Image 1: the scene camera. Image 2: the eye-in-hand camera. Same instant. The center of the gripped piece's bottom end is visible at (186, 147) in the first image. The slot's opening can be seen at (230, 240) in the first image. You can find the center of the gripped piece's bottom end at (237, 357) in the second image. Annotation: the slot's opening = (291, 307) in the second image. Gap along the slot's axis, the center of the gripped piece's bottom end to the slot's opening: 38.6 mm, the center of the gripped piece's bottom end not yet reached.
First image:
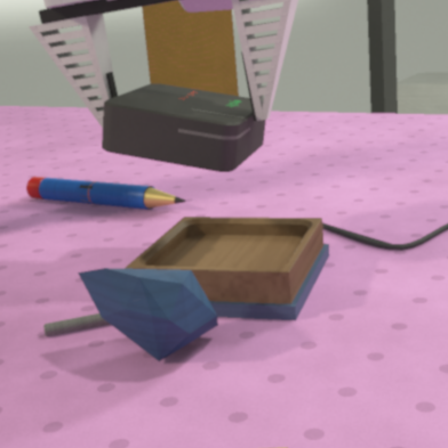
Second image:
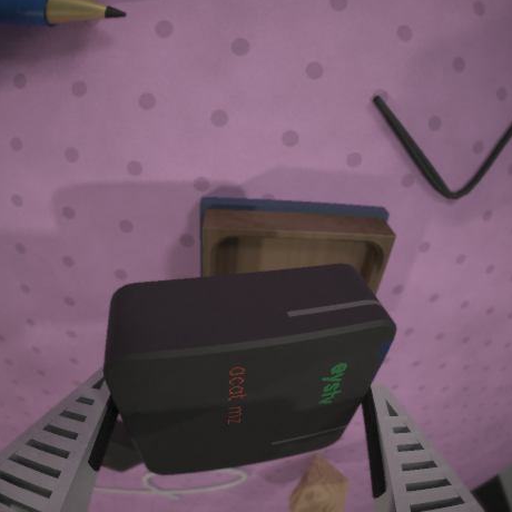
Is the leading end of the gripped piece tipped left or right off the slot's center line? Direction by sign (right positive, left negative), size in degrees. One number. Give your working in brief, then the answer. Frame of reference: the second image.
Leading end at (237, 357)
20 mm back along its center line: (254, 419)
If it were straight, that would be at (238, 420)
The difference has a component of 15.3 px right
At about 4.2 px/mm, that's 15.3 / 4.2 = 3.6 mm
Its rear end leans asin(3.6 / 20) = 10° that way, so its leading end points left
Final answer: -10
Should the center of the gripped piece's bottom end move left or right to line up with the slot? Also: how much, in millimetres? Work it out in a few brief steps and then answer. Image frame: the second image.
Leading end at (237, 357), slot at (291, 307)
Gap along the axis ≈ 38.6 mm
Pushed straight in, it lands at (236, 271)
Its miss has a component of 50.7 px left
Scale that way ≈ 2.67 px/mm
Offset = 50.7 / 2.67 = 19.0 mm
Final answer: 19.0 mm right
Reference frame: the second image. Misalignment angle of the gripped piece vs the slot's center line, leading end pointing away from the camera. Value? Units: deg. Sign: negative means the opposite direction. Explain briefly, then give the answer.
Leading end at (237, 357)
20 mm back along its center line: (254, 419)
If it were straight, that would be at (238, 420)
The difference has a component of 1.1 px away from the camera
At about 1.94 px/mm, that's 1.1 / 1.94 = 0.6 mm
Its rear end leans asin(0.6 / 20) = 2° that way, so its leading end points toward the camera
Final answer: -2
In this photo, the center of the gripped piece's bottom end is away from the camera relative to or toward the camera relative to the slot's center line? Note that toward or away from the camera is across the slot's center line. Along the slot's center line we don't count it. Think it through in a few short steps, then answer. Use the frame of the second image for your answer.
The second image: leading end at (237, 357), slot at (291, 307)
The first image: leading end at (186, 147), slot at (230, 240)
Let g be the gap along the axis, d the offset away from the second image's camera, and s the offset to the right in the second image
s ≈ -19.0 mm
In the second image it looks 10.8 mm out along the axis: 0.7 g + 0.71 d + 0.07 s = 10.8
In the first image it looks 44.0 mm out along the axis: 0.95 g - 0.32 d - 0.05 s = 44.0
Solving: g = 38.3 mm, d = -20.7 mm
Final answer: toward
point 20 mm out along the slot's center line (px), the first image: (226, 197)
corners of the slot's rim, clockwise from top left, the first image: (138, 263), (189, 219), (311, 220), (280, 267)
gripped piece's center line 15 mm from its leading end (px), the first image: (189, 114)
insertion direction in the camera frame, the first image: [0.07, 0.96, 0.27]
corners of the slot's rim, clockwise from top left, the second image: (215, 239), (383, 246), (344, 354), (214, 354)
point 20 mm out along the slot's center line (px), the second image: (298, 345)
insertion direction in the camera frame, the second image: [-0.01, -0.55, 0.83]
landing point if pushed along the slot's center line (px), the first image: (194, 228)
